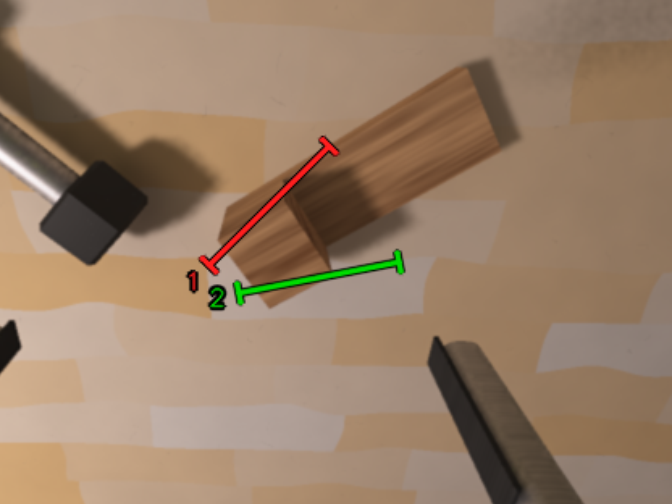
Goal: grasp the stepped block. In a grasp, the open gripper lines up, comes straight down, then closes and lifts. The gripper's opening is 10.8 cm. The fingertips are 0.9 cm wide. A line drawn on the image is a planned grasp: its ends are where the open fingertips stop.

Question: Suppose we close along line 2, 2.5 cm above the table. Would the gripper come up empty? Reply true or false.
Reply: true
